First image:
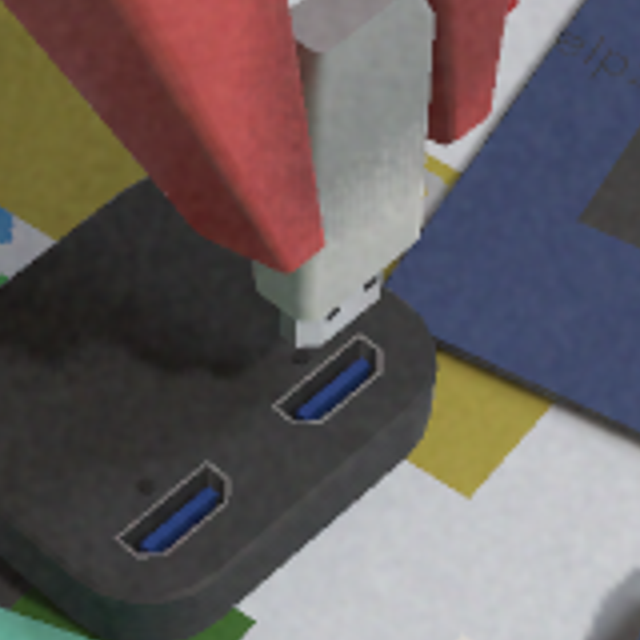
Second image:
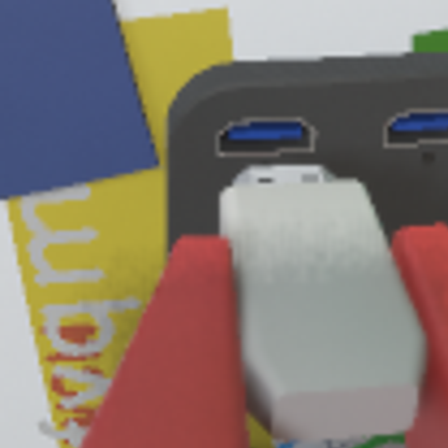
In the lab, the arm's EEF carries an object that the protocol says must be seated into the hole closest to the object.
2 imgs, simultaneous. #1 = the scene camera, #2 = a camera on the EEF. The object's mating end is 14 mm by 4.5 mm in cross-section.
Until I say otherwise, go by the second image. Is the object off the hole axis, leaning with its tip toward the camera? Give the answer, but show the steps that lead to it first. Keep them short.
If it were straight, the object would be seen about 28° from end-on
It's seen about 30° from end-on
Its back end leans 30 - 28 = 2° away from the camera, so its tip points toward the camera
Final answer: Yes
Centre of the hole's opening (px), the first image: [333, 383]
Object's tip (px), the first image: [336, 311]
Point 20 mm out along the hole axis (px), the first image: [343, 280]
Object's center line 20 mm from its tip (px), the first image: [339, 196]
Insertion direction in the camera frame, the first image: [0.05, 0.58, 0.81]
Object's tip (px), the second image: [283, 178]
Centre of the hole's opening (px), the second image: [266, 136]
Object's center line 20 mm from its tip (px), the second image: [303, 256]
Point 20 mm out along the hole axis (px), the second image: [282, 195]
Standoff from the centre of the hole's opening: 14.7 mm
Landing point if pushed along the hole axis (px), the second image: [271, 136]
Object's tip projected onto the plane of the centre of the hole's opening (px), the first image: [329, 387]
